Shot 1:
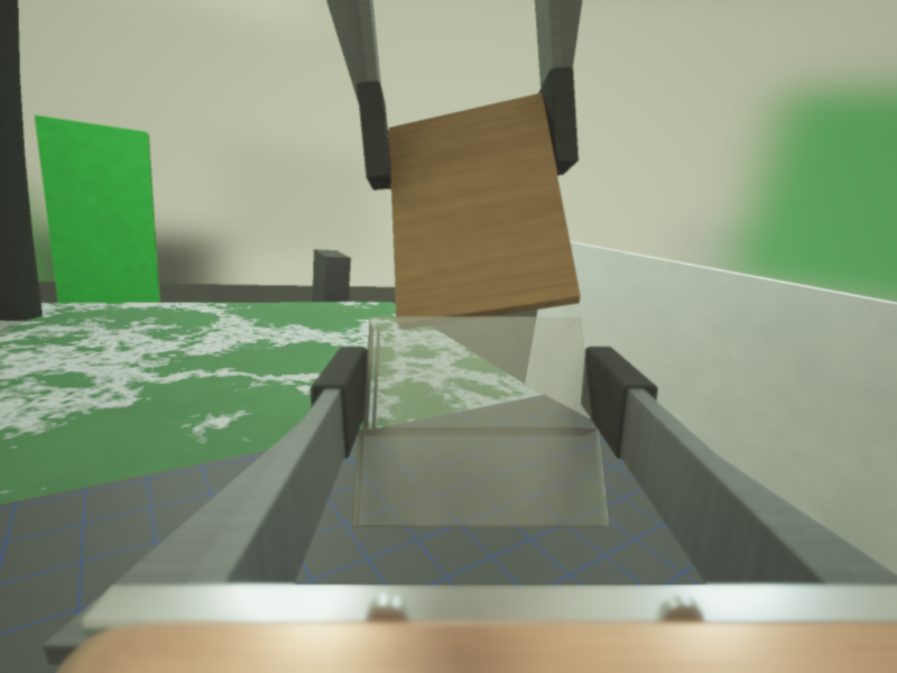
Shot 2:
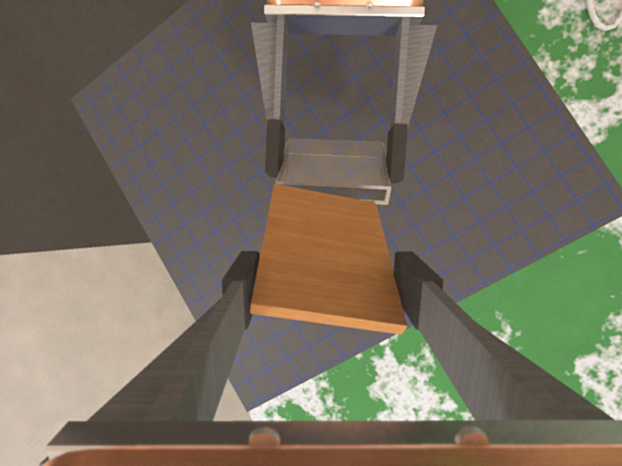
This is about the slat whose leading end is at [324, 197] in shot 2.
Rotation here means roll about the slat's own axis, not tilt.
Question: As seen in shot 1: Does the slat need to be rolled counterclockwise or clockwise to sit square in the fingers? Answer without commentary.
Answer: Clockwise
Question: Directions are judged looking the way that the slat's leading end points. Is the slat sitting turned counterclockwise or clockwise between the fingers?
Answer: Clockwise
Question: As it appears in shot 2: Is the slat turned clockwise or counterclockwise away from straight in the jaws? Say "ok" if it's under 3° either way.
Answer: Clockwise
